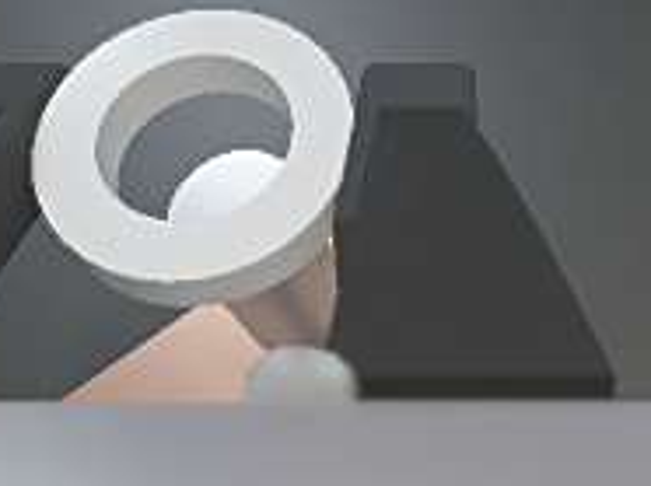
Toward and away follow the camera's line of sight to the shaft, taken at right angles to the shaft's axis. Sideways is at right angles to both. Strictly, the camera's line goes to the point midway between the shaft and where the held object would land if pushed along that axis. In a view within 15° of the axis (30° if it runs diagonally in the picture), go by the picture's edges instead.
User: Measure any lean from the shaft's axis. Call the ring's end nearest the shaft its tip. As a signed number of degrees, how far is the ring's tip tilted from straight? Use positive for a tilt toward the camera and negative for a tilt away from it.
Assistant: -4.5°

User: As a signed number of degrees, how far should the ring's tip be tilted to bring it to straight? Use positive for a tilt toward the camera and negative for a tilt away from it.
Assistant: +4.5°

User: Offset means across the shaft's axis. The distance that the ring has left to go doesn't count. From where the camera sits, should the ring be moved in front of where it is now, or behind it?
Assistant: behind

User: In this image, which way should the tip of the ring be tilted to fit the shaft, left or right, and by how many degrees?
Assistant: Right, 5.1 degrees

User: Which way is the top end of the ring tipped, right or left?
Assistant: It's tipped right.
